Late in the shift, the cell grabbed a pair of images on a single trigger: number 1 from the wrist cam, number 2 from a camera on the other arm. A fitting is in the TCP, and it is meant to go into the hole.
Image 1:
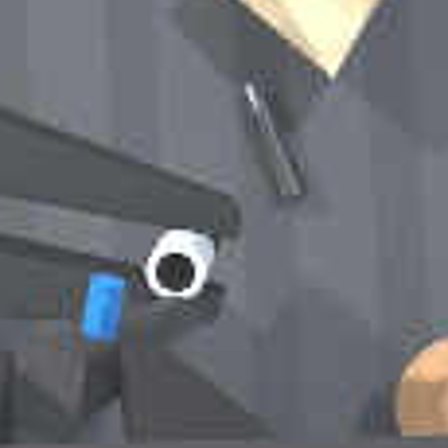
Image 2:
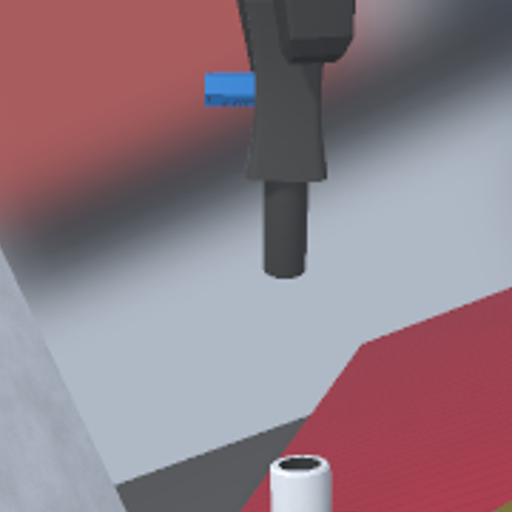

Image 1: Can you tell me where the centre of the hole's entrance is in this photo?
[175, 272]
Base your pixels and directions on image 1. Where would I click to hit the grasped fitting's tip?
[178, 316]
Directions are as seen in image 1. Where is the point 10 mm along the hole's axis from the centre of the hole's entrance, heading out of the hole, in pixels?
[168, 287]
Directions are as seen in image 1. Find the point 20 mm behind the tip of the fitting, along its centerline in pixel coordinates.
[110, 354]
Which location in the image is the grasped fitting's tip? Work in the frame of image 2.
[284, 270]
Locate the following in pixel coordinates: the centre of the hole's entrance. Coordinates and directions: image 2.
[299, 464]
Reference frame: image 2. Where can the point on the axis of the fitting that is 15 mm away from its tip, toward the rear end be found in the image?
[286, 166]
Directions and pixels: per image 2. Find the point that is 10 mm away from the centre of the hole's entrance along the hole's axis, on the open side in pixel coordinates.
[297, 398]
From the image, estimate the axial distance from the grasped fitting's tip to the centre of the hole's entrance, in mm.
28.1
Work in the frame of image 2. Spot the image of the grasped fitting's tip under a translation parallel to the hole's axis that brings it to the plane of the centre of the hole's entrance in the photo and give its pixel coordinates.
[292, 457]
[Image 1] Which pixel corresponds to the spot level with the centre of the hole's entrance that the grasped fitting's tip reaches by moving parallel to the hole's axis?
[198, 270]
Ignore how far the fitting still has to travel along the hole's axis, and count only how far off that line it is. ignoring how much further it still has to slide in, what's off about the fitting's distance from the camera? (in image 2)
it's too far
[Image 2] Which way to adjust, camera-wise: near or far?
Near.
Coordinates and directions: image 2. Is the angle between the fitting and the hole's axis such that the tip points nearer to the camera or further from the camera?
further
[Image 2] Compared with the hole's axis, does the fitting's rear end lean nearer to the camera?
yes
